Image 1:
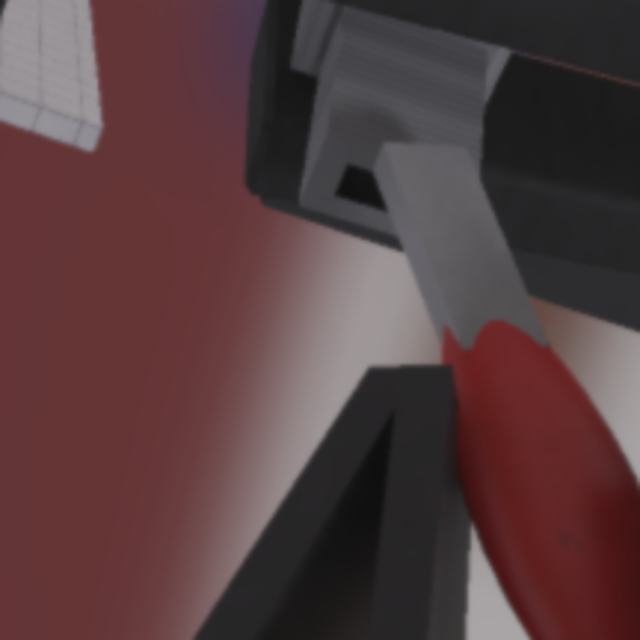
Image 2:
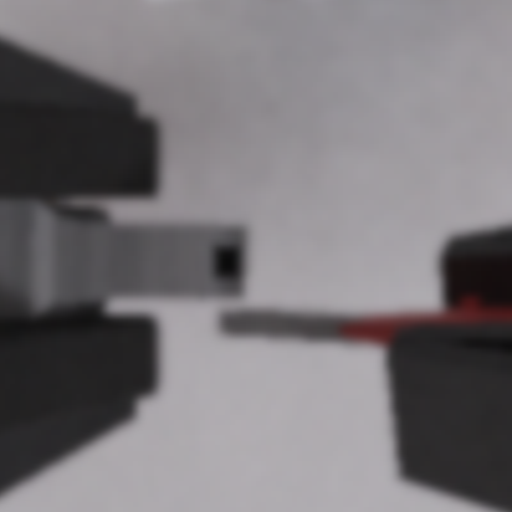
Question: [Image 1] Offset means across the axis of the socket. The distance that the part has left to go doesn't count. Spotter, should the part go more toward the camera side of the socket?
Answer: No
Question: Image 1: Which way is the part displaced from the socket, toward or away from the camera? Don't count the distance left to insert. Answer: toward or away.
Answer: toward
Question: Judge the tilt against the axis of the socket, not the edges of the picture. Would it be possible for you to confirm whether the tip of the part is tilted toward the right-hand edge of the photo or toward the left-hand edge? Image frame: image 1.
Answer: It is tilted toward the left-hand edge.
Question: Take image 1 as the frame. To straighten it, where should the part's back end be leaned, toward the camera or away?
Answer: It should be leaned toward the camera.
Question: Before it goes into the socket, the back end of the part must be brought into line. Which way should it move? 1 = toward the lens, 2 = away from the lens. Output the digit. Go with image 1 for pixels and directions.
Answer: 1
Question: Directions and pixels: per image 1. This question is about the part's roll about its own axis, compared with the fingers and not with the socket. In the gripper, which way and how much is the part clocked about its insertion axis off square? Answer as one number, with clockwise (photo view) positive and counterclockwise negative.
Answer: 25.9°
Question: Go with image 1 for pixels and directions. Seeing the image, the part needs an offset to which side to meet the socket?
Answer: The left
